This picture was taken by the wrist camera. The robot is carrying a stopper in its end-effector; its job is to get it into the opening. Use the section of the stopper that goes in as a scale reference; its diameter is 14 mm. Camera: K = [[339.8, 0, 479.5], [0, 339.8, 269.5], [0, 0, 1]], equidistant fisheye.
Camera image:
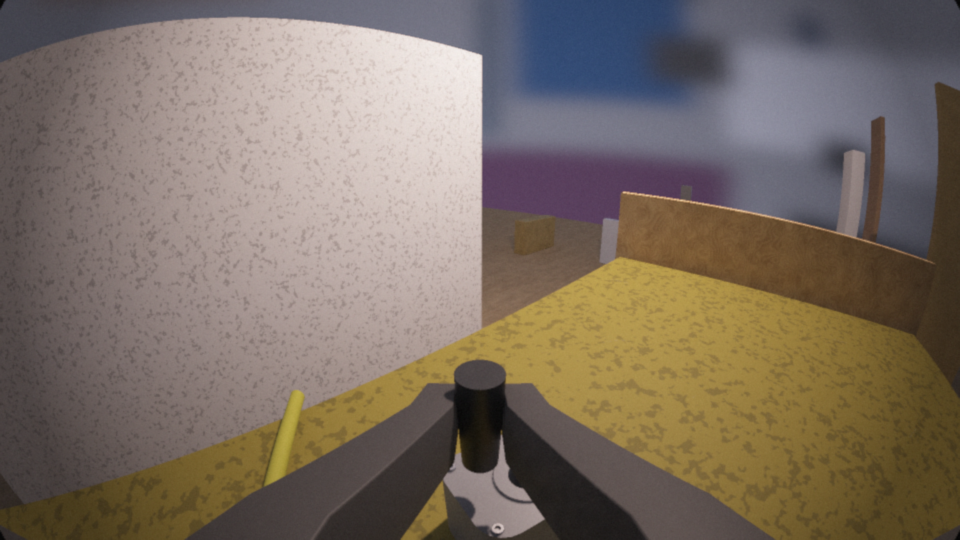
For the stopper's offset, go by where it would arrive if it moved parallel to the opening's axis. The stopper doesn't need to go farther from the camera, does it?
Yes, it does.
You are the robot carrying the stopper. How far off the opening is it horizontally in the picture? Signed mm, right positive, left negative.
-17 mm
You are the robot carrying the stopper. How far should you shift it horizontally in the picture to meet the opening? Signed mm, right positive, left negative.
+17 mm
